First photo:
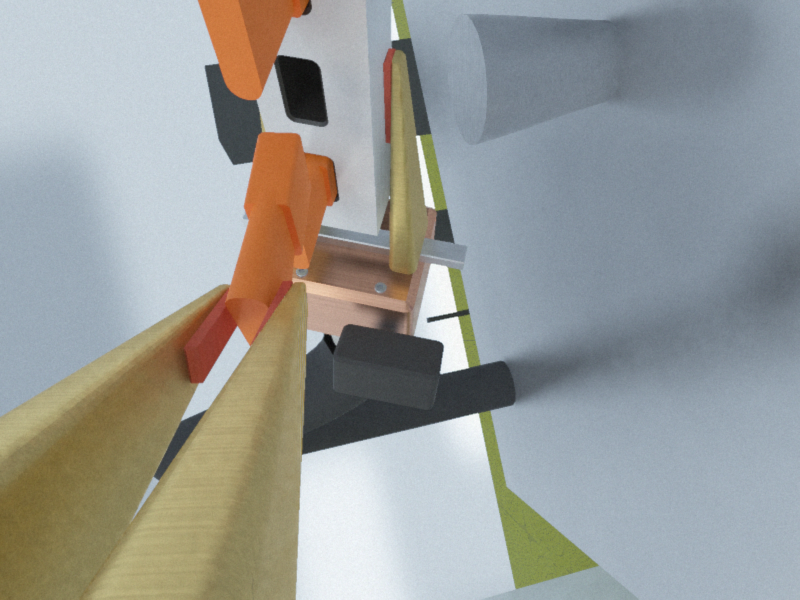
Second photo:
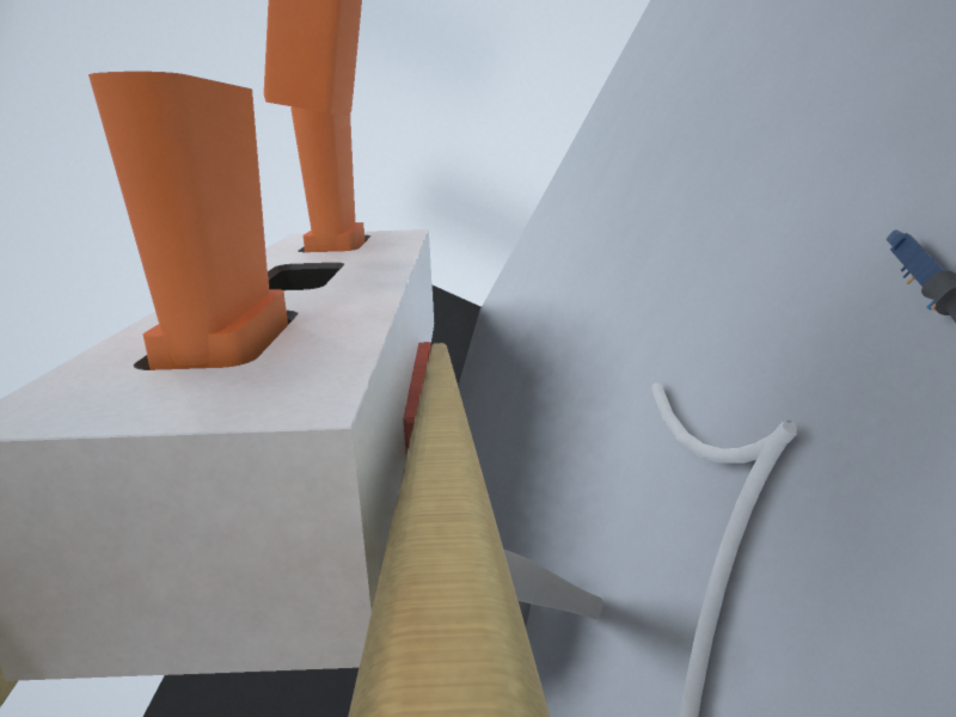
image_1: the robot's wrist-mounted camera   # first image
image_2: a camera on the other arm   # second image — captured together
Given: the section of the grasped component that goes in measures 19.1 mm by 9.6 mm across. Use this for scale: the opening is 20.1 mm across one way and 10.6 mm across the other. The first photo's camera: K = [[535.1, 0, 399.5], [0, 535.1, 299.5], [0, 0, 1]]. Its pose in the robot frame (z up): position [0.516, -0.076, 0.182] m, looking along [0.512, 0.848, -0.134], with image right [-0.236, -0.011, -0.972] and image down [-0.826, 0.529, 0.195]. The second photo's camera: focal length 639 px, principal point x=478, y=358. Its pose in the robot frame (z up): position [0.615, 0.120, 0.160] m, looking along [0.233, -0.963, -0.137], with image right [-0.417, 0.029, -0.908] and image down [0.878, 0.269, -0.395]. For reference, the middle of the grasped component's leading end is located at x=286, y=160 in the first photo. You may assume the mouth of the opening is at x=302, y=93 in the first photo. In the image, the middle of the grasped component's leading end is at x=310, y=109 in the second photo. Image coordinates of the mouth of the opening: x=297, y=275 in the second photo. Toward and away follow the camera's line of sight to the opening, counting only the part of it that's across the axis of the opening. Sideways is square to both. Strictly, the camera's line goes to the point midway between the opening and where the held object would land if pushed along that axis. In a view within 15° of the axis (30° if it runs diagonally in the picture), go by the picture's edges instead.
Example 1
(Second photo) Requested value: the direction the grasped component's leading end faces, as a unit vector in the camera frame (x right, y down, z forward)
[-0.16, 0.93, 0.32]
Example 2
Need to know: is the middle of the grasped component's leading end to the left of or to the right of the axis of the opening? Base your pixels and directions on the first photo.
right
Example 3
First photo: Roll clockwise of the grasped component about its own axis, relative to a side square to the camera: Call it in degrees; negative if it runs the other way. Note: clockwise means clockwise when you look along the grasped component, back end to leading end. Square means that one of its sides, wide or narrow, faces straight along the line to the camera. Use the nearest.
-17
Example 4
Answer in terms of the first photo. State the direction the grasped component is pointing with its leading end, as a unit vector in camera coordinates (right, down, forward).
[0.03, -0.88, 0.47]
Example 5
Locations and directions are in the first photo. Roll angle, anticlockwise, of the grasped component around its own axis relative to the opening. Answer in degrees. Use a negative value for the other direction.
0
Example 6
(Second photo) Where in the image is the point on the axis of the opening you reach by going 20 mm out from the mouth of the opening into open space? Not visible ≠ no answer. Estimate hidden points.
x=281, y=146
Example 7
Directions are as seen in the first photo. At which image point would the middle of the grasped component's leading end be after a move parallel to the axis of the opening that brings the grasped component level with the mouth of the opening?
x=318, y=89
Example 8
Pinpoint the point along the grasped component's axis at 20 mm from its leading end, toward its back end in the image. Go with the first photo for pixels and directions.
x=275, y=229
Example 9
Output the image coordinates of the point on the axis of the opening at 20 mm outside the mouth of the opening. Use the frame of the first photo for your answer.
x=277, y=148
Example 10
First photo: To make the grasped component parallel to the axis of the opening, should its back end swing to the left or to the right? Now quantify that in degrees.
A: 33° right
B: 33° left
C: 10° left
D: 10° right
C
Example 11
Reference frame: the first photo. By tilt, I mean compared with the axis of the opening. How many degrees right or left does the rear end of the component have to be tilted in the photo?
10° left.
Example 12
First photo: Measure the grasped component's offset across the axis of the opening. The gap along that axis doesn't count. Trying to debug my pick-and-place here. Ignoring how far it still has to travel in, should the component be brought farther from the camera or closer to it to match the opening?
Farther
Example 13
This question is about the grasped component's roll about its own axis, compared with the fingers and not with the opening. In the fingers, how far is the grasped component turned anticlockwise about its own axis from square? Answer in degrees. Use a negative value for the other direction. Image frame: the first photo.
0
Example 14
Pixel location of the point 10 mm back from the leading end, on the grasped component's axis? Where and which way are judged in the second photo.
x=316, y=38
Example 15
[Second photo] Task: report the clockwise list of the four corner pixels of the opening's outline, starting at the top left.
x=245, y=290, x=281, y=264, x=341, y=262, x=316, y=288
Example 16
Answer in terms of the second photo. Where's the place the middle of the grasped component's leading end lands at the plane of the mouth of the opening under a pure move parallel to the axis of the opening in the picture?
x=328, y=271
